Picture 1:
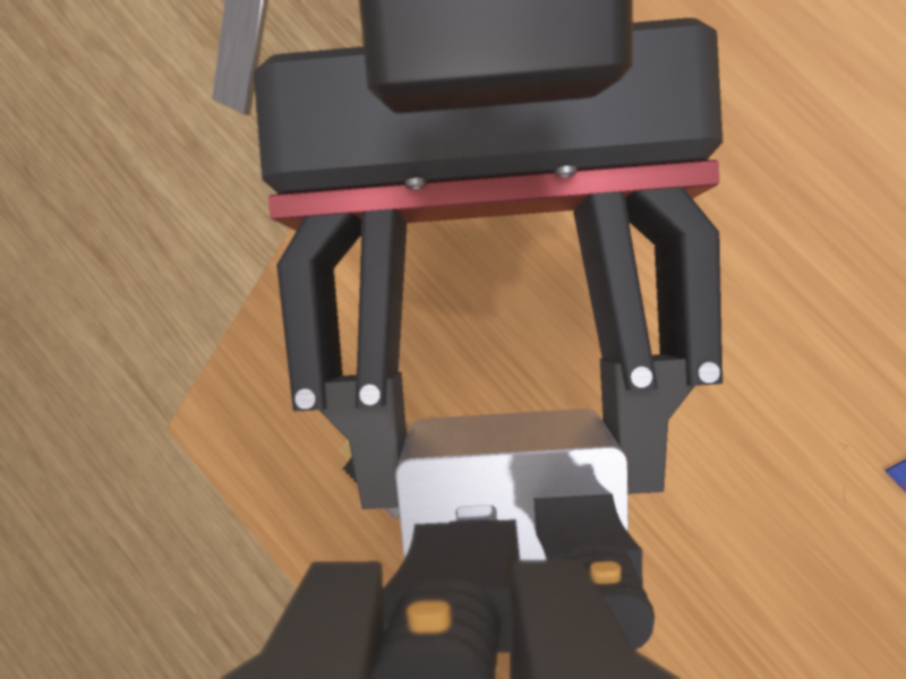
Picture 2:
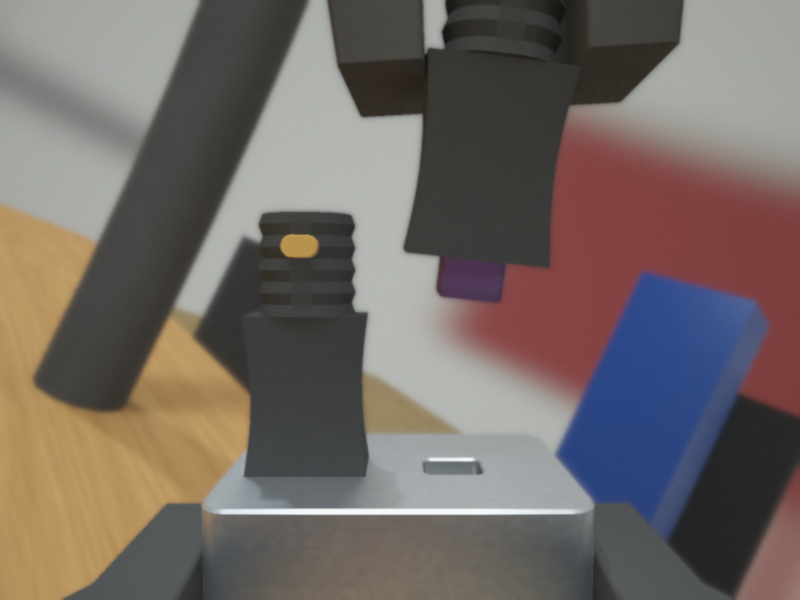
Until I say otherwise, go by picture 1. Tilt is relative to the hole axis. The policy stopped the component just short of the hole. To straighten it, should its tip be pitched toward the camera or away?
Its tip should be pitched toward the camera.
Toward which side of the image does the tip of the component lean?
Right
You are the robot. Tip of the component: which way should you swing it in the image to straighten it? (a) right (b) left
b
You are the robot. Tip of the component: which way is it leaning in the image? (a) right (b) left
a
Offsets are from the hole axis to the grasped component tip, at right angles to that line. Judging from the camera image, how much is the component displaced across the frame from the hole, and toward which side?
1.2 mm toward the left
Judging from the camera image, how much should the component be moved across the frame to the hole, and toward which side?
1.2 mm toward the right
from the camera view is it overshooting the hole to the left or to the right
to the left
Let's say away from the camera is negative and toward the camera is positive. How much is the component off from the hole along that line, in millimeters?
+11.1 mm
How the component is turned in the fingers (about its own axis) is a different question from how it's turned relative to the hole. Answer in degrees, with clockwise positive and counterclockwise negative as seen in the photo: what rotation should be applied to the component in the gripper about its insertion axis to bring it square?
+6°
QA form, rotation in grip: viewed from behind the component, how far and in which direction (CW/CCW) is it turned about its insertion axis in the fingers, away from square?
6° CCW
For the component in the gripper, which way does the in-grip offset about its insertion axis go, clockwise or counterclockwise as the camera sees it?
counterclockwise
